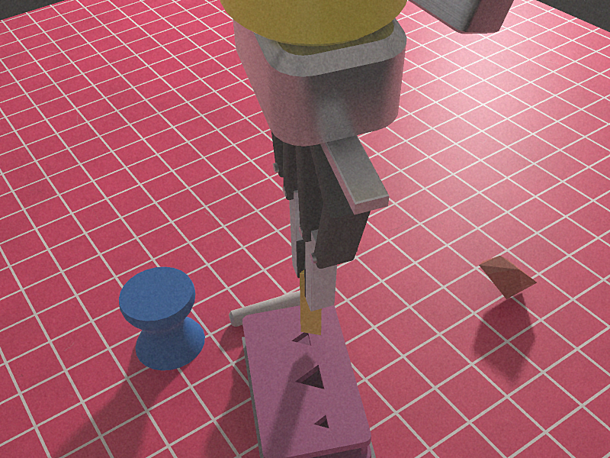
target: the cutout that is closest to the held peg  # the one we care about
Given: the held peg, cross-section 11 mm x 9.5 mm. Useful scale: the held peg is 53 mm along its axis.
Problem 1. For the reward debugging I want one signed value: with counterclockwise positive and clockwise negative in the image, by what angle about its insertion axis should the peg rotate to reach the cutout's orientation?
-7°
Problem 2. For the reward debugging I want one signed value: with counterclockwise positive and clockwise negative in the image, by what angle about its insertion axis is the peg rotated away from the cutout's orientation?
7°
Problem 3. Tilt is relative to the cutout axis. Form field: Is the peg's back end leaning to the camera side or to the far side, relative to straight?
The back end leans 9° to the camera side.
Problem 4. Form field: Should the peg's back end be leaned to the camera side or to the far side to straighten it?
The back end should be leaned 9° to the far side.
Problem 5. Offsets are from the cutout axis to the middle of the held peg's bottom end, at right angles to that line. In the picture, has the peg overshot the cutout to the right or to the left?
It has overshot to the right.
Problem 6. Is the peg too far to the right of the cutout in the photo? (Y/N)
Y
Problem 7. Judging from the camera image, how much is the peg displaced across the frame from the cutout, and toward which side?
5.2 mm toward the right
